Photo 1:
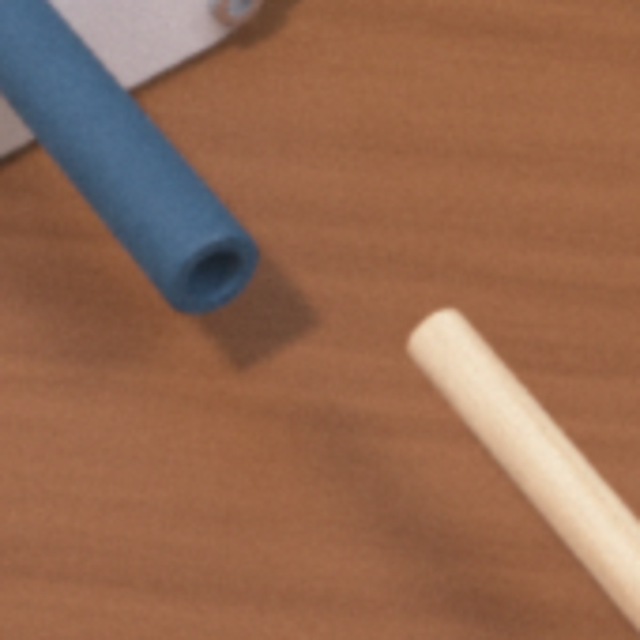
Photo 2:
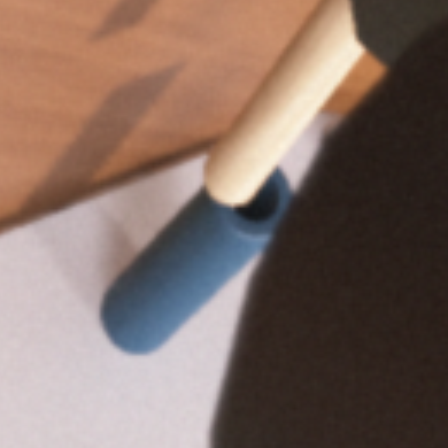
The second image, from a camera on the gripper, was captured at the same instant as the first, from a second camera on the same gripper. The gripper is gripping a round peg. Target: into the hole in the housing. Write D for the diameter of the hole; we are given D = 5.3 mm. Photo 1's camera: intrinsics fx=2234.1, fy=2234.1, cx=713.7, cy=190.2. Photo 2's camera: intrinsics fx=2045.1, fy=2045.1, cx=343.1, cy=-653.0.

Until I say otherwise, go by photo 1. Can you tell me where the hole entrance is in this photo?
(214, 275)
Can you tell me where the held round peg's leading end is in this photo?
(434, 334)
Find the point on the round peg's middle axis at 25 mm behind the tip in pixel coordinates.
(626, 560)
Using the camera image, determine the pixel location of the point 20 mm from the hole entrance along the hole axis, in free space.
(346, 434)
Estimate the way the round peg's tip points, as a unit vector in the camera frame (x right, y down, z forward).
[-0.62, -0.62, 0.48]
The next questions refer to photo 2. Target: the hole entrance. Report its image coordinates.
(254, 194)
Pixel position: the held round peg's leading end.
(229, 175)
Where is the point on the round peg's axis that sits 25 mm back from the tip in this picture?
(328, 42)
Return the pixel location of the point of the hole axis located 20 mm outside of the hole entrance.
(332, 116)
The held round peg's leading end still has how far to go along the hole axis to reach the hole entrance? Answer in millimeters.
17.0 mm
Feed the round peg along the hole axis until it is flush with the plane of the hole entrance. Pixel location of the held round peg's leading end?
(167, 241)
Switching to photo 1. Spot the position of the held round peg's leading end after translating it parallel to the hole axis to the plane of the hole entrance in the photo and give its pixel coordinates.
(320, 207)
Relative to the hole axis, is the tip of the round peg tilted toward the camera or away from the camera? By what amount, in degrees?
Toward, 4 deg
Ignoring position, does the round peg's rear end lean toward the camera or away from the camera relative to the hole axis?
Away
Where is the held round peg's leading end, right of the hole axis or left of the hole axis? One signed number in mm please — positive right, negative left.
10.0
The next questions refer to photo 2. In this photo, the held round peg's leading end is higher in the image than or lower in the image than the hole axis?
Lower
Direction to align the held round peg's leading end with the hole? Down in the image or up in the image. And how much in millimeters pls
Up, 5.6 mm
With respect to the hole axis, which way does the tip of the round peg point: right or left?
Right
